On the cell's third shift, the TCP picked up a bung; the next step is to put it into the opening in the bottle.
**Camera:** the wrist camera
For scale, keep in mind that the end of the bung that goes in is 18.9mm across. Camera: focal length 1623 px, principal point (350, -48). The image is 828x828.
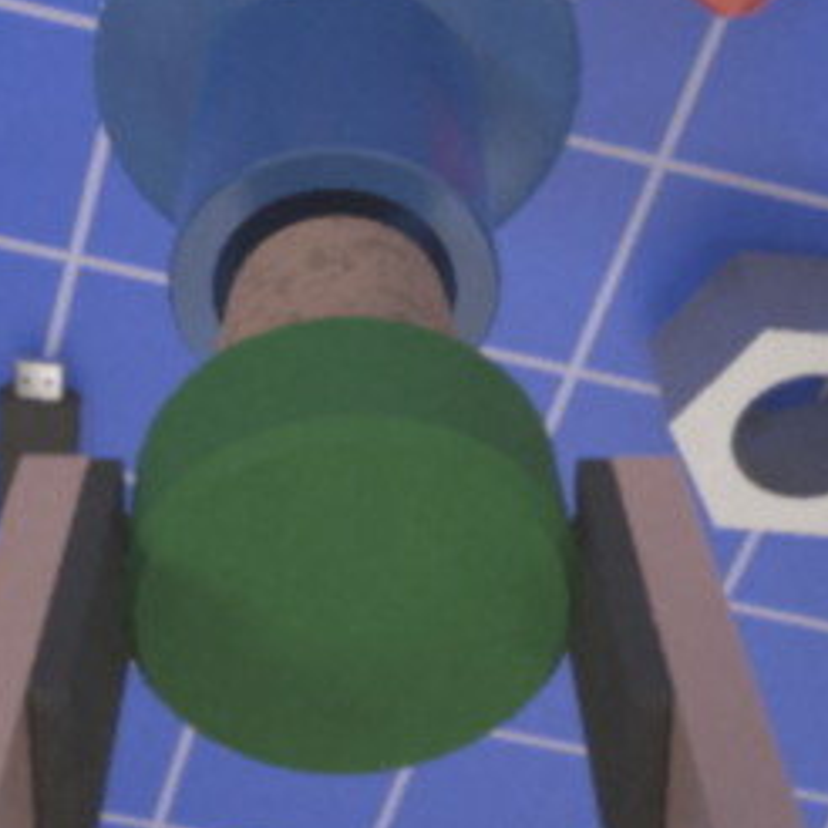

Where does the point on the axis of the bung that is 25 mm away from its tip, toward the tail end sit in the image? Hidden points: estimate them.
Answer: (349, 556)
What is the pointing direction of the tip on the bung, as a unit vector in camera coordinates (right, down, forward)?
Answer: [-0.04, -0.38, 0.92]
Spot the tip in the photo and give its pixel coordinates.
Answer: (336, 309)
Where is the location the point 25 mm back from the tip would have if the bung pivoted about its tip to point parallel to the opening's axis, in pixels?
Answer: (333, 570)
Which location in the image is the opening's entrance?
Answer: (334, 292)
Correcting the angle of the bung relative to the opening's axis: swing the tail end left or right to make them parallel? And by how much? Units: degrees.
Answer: left, 2.1 degrees
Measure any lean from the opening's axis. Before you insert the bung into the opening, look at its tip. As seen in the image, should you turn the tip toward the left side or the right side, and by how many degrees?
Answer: The right side, 2.1 degrees
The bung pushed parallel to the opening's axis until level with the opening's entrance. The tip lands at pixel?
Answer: (337, 252)
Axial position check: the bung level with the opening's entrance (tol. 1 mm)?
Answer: no
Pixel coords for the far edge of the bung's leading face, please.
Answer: (335, 397)
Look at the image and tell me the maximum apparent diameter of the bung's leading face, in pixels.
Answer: 214 px
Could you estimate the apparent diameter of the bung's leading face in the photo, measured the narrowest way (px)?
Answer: 179 px
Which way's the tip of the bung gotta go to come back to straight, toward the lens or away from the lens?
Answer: Toward
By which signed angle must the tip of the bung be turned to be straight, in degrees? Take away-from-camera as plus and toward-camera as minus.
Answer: -2.4°
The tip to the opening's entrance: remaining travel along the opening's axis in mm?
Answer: 7 mm
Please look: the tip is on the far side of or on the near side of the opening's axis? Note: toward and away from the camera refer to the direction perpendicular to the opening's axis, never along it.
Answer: near side
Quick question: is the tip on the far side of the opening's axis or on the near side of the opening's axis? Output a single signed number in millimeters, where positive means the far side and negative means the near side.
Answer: -4
